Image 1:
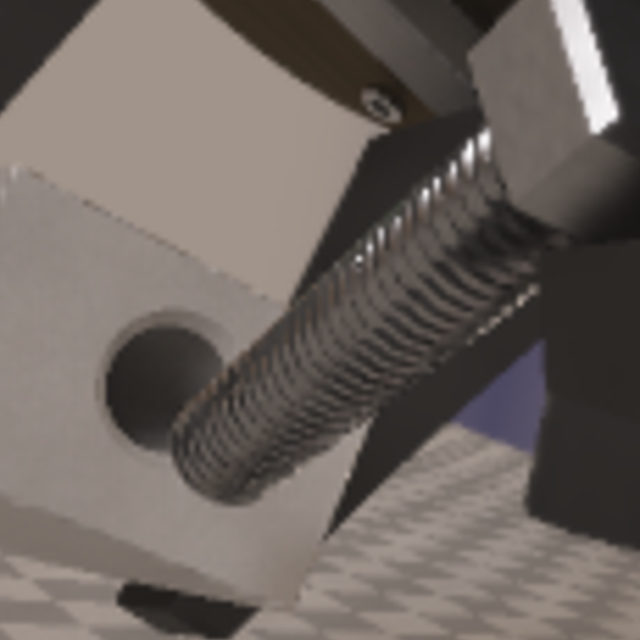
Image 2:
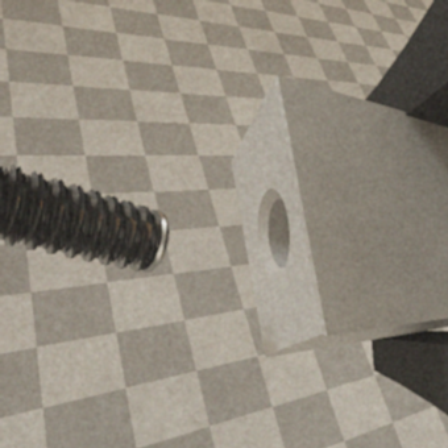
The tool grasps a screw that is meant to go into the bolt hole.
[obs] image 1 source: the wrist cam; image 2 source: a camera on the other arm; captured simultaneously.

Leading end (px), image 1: (227, 451)
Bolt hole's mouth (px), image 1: (175, 389)
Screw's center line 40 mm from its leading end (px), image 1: (543, 182)
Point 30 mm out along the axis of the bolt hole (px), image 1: (390, 387)
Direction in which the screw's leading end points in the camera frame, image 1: [-0.60, 0.35, 0.72]
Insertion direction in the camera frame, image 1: [-0.67, 0.01, 0.74]
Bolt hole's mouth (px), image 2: (272, 233)
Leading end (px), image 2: (155, 242)
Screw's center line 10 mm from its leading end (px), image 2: (45, 214)
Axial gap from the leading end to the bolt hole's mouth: 12.7 mm
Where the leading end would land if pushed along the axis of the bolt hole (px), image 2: (261, 244)
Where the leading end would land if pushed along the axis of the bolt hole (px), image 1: (148, 446)

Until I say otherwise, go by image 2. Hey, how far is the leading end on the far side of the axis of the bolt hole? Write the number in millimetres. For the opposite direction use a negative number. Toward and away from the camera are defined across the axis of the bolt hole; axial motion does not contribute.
4.3

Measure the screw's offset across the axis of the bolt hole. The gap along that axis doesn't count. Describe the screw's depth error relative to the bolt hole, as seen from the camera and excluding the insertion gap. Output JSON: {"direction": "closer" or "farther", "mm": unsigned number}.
{"direction": "farther", "mm": 4.3}

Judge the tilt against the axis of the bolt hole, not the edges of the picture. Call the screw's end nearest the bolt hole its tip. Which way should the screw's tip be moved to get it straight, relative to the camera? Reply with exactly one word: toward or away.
toward

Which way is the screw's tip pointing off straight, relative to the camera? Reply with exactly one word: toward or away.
away

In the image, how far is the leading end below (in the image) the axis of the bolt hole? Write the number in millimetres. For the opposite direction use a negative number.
1.5

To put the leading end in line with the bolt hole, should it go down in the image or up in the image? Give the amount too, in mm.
Up, 1.5 mm

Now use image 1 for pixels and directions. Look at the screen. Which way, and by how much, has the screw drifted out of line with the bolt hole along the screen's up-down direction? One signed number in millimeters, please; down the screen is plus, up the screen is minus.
+4.1 mm

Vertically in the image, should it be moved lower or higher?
Higher
